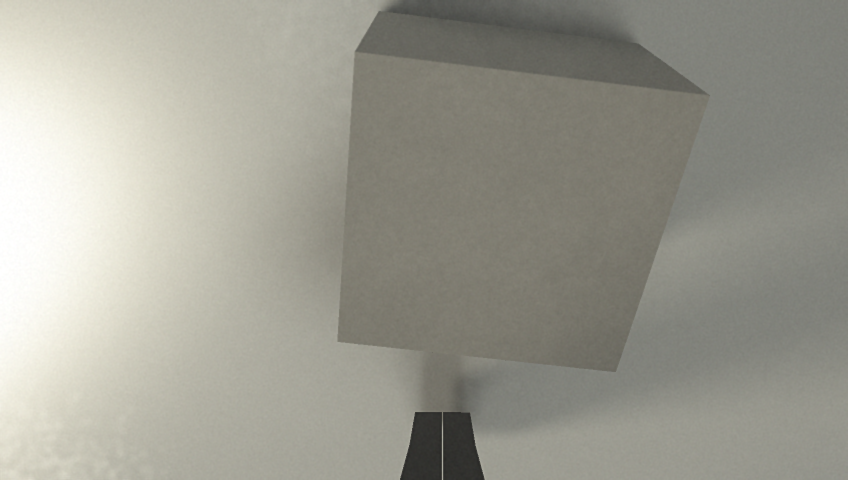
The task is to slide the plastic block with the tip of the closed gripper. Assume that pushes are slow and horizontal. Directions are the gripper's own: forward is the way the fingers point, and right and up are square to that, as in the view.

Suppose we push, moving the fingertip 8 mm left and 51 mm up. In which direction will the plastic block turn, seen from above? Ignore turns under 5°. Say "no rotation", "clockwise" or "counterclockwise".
clockwise

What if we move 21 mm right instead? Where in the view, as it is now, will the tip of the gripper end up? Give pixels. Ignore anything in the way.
(550, 438)
